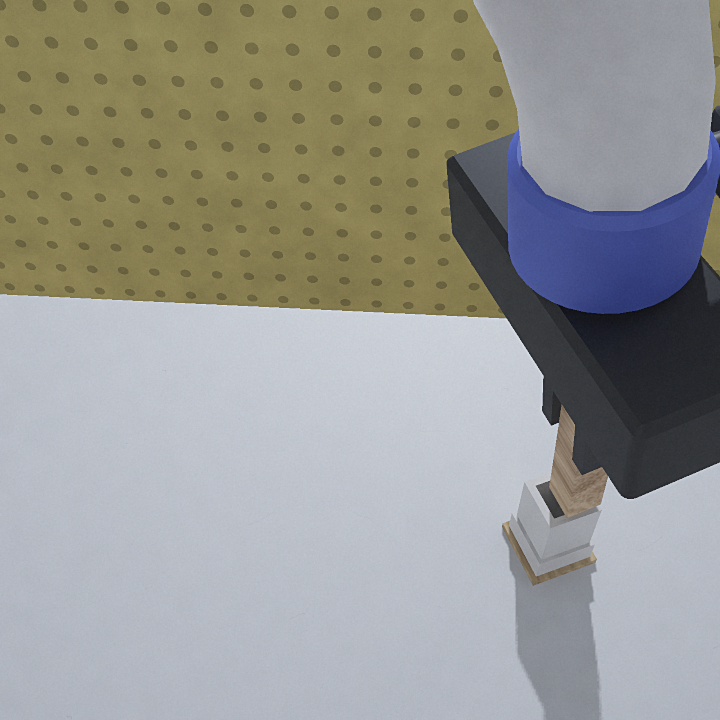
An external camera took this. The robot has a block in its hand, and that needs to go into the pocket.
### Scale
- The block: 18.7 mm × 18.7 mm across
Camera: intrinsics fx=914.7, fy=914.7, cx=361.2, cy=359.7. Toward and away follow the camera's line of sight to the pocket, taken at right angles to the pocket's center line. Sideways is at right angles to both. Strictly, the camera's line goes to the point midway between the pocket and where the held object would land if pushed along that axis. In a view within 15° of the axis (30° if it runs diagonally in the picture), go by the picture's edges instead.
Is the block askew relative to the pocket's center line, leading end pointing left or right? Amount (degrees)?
2.8 degrees right
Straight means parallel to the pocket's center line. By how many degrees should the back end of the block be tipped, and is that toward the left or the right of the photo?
2.8°, toward the right.
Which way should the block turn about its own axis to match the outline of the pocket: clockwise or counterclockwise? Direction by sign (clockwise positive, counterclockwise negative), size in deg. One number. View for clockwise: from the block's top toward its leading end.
+0.4
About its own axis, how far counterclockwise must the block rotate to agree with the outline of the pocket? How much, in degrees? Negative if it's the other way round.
-0.4
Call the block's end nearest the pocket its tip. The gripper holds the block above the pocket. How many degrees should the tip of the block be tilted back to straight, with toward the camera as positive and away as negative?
+4.9°
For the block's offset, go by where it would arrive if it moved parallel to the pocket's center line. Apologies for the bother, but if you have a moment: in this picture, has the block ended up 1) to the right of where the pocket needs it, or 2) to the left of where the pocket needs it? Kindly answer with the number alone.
1
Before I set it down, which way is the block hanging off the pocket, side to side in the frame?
Right
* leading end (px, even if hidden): [574, 496]
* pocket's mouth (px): [562, 495]
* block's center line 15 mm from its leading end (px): [577, 482]
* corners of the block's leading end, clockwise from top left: [551, 488], [581, 476], [598, 504], [567, 516]
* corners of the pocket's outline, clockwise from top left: [535, 485], [570, 473], [590, 505], [554, 518]
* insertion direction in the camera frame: [0.02, 0.63, 0.78]
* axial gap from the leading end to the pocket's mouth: 1 mm
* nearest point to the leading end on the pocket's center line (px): [563, 494]
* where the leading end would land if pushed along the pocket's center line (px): [574, 497]
